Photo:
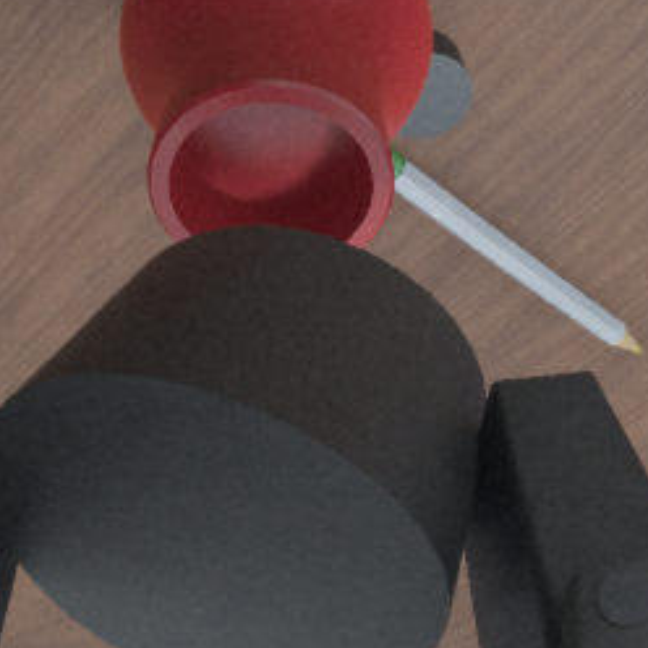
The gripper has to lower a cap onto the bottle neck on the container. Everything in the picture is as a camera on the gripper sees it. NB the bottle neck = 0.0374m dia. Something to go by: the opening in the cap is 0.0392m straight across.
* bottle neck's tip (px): (270, 190)
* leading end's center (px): (289, 394)
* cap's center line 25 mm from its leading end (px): (200, 557)
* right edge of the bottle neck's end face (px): (390, 191)
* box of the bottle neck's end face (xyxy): [151, 87, 390, 278]
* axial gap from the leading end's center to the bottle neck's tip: 41.7 mm
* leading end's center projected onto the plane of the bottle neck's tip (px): (289, 178)

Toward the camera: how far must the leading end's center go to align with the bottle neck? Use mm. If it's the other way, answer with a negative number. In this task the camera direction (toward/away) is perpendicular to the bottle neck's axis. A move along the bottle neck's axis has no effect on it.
-2.5

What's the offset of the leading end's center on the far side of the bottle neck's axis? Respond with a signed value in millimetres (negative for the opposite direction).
-2.5

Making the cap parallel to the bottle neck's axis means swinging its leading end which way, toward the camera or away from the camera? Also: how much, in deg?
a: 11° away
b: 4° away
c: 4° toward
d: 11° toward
d

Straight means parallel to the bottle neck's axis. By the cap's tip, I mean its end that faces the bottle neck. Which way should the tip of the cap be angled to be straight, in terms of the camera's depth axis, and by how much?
Toward the camera, 11°

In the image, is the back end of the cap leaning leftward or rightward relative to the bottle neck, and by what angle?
Leftward, 17°

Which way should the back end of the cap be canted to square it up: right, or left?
It should be canted right.

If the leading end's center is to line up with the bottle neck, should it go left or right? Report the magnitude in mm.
left, 2.8 mm
